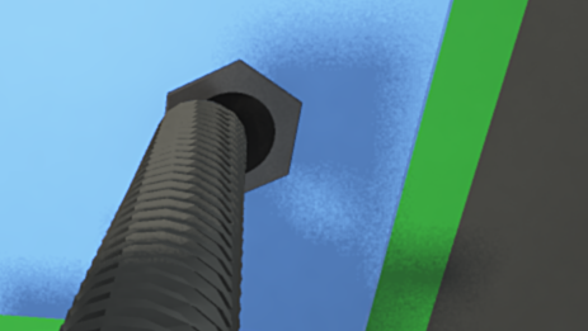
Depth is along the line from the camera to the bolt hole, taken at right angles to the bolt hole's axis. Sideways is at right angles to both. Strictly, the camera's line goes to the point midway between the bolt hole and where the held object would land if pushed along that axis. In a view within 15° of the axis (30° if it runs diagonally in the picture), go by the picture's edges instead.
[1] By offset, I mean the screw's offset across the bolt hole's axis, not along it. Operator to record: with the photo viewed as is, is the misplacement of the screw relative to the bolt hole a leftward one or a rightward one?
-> Leftward
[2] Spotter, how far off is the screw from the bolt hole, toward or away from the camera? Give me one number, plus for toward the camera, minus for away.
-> +4.6 mm
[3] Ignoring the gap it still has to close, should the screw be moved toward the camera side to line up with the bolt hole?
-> No
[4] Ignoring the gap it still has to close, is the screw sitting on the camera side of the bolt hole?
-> Yes
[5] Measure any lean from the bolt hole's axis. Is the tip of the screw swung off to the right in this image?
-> Yes.
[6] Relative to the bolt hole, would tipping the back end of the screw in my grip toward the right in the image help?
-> Yes
